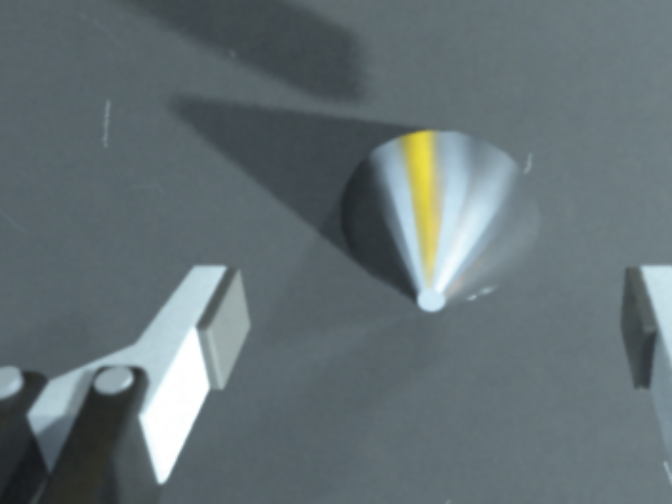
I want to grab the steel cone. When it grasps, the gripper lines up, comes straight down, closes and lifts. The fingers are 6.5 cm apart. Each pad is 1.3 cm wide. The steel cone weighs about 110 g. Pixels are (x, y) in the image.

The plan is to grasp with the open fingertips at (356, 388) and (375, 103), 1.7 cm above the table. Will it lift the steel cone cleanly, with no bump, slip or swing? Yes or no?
No
